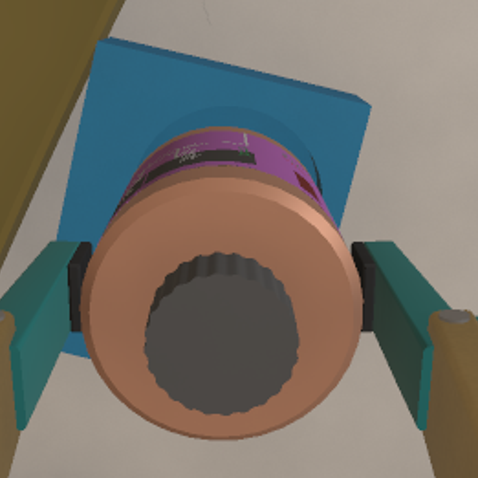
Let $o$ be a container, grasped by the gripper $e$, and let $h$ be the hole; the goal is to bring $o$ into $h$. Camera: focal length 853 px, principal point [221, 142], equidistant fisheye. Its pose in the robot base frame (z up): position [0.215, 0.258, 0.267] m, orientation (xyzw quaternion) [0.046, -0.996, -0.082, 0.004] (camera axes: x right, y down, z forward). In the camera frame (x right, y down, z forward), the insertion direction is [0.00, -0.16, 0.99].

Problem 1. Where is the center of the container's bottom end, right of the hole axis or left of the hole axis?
left

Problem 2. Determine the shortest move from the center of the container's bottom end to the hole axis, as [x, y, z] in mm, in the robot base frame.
[-1.6, 0.5, 0.0]

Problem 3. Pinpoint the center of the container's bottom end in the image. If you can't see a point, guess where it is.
[221, 226]

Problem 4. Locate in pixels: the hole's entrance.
[227, 201]

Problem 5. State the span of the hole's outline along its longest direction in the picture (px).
190

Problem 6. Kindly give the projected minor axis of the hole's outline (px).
184

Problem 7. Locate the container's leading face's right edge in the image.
[315, 225]

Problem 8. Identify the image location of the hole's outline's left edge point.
[131, 200]

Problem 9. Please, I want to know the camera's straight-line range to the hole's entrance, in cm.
24.3 cm

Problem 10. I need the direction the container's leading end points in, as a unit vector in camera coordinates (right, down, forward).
[0.00, -0.16, 0.99]

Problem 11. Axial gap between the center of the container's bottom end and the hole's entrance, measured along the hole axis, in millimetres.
Unclear when looking along the axis: probably 10 to 36 mm. A look from the side would settle it.

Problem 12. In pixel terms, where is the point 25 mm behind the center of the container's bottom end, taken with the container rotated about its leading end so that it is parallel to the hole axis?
[221, 255]

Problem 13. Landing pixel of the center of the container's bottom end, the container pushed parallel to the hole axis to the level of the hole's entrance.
[221, 198]
